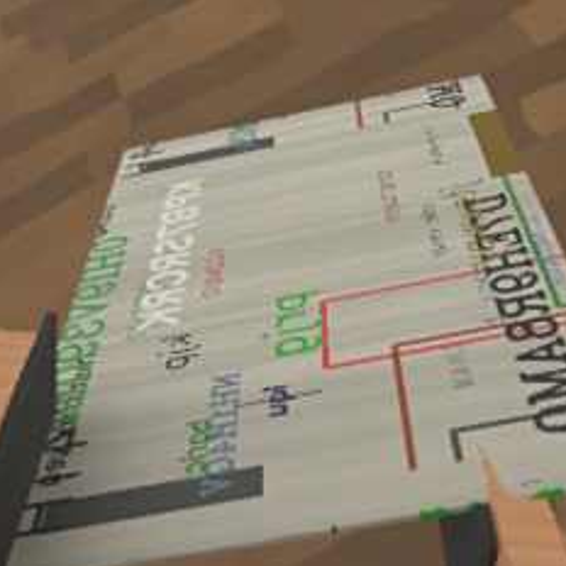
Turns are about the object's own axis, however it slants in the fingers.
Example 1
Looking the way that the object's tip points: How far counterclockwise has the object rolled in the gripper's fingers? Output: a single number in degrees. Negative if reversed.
17

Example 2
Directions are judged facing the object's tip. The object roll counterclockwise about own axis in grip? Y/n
no
